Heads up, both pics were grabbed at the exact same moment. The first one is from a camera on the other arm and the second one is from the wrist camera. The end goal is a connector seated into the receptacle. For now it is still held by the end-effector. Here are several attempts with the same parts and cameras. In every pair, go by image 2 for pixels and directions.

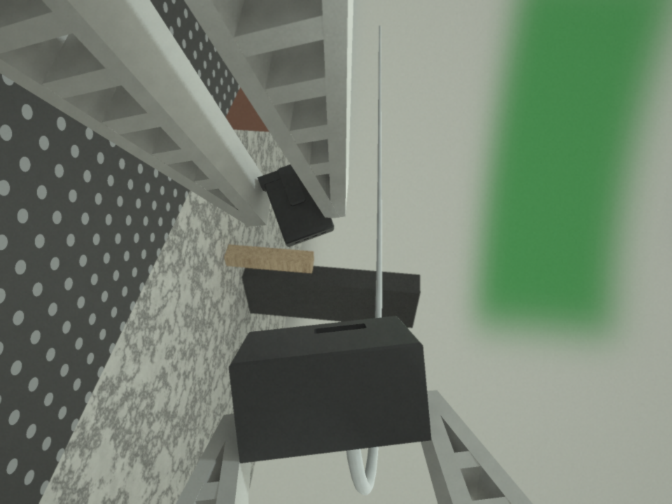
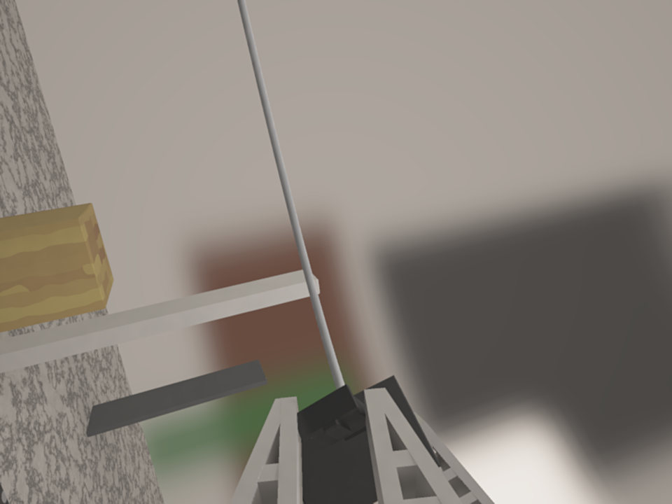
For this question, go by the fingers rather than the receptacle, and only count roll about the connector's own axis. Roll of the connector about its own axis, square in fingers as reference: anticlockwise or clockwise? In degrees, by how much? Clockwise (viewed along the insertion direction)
Anticlockwise, 20°

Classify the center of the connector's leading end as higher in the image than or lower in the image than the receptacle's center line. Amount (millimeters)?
Lower, 2.1 mm

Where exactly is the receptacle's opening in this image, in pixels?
(360, 422)

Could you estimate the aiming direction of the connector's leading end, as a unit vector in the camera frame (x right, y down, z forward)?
[0.32, 0.47, 0.82]

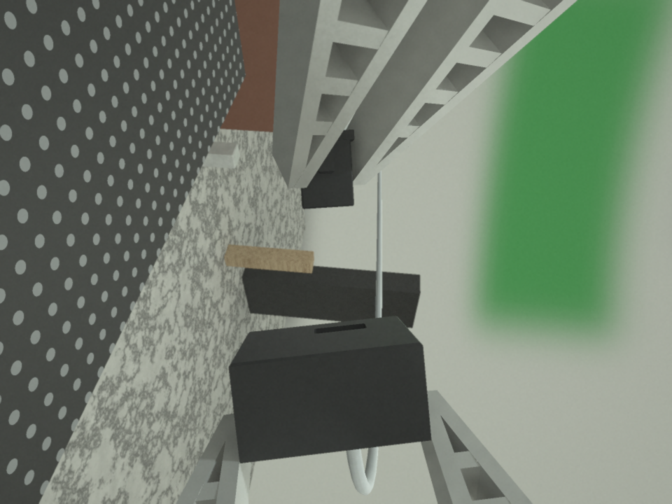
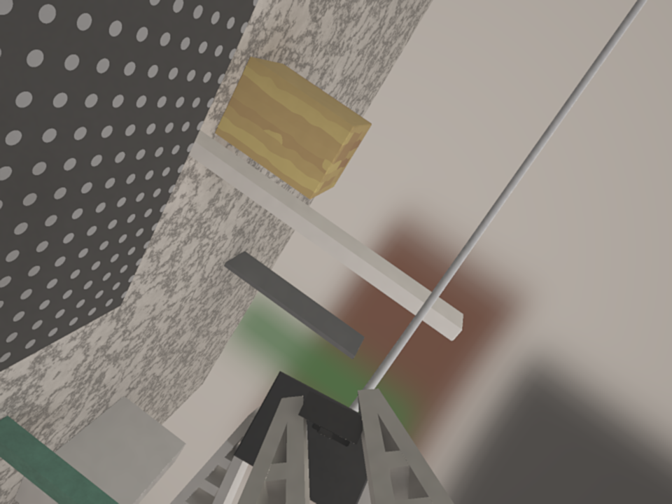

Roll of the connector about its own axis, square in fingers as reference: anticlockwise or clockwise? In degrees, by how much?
Clockwise, 31°

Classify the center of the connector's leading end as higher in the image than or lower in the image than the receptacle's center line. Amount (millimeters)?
Lower, 0.1 mm

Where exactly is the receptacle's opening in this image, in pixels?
(333, 428)

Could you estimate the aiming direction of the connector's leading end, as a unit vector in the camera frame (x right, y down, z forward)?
[-0.01, 0.38, 0.93]
